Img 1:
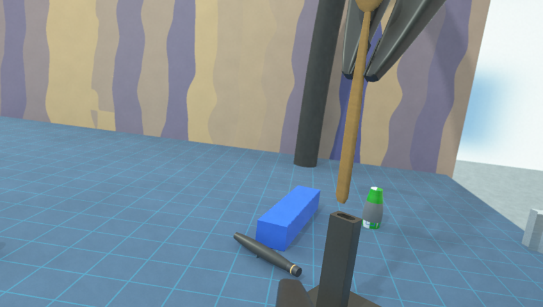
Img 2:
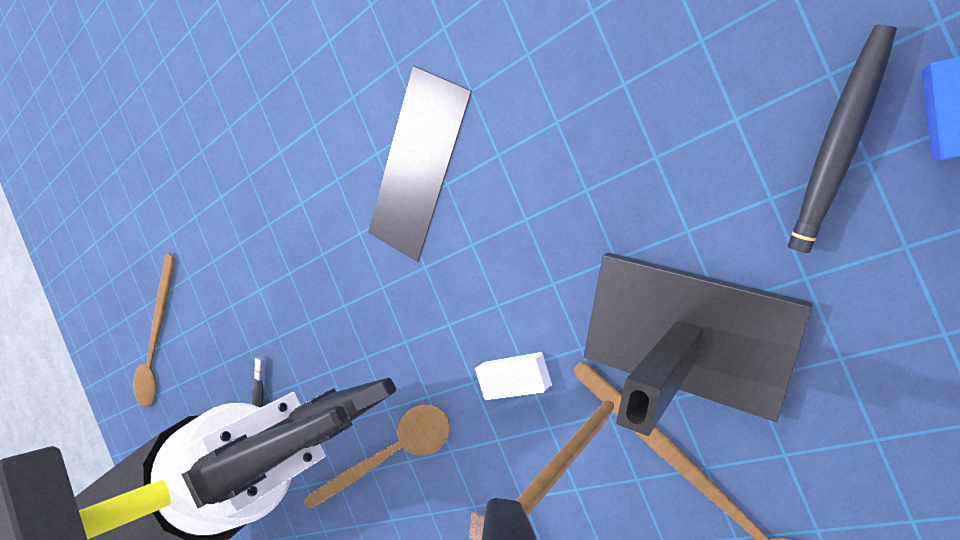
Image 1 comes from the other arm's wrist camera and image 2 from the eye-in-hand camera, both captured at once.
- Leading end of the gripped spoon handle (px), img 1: (340, 202)
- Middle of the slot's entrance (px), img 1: (346, 216)
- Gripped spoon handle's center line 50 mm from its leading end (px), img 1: (352, 117)
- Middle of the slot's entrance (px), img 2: (637, 407)
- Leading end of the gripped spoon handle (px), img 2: (608, 408)
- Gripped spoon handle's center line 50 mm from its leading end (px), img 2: (540, 486)
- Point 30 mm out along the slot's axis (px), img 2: (606, 449)
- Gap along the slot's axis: 10.0 mm
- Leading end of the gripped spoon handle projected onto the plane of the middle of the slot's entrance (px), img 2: (618, 396)
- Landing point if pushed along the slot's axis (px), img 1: (338, 218)
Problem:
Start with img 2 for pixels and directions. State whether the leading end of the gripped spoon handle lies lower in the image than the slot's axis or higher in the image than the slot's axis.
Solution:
Higher
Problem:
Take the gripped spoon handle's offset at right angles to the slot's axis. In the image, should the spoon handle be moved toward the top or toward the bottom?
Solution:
Bottom
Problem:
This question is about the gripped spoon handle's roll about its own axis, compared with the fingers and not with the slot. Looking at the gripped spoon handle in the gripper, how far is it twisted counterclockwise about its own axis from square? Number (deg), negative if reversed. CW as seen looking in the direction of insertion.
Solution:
-15.9
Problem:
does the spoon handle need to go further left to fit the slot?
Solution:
no
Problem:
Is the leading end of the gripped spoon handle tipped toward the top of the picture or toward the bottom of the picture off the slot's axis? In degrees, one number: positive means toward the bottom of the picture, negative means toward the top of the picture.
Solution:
1.0
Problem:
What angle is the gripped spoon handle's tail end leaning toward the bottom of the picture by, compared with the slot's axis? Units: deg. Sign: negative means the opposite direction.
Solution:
-1.0
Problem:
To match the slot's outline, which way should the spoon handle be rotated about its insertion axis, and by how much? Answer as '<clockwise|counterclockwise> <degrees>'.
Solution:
counterclockwise 15.9
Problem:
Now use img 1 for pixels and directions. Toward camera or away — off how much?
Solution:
5.2 mm toward the camera.
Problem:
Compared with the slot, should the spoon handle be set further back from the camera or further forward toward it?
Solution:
Further back
